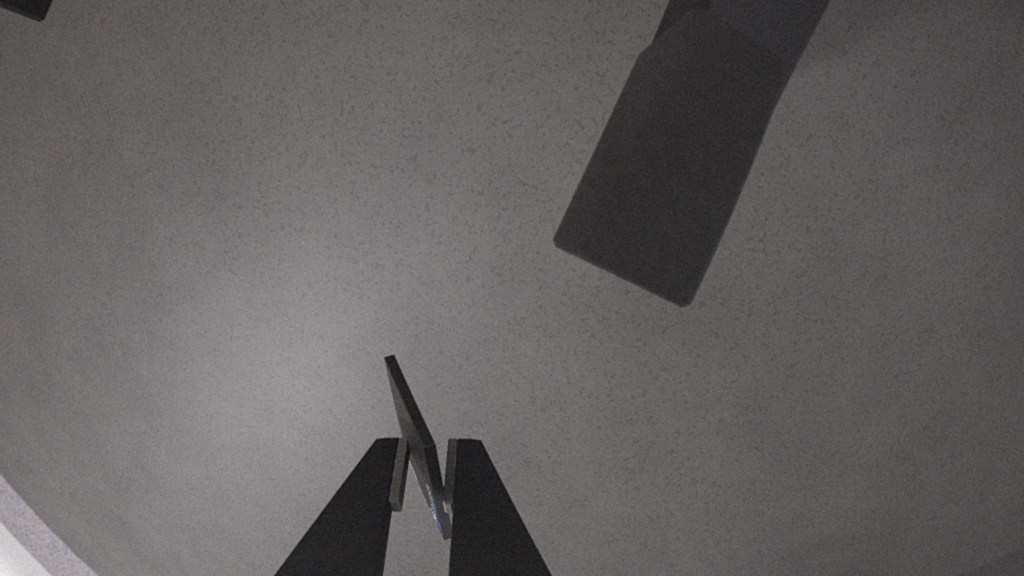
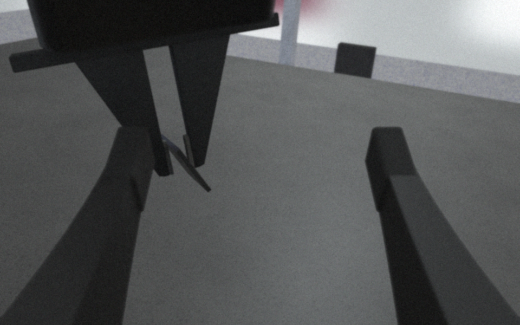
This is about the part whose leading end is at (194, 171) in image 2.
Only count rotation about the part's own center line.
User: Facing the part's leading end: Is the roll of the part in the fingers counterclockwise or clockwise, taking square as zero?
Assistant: Counterclockwise

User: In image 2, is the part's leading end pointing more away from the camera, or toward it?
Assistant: Toward
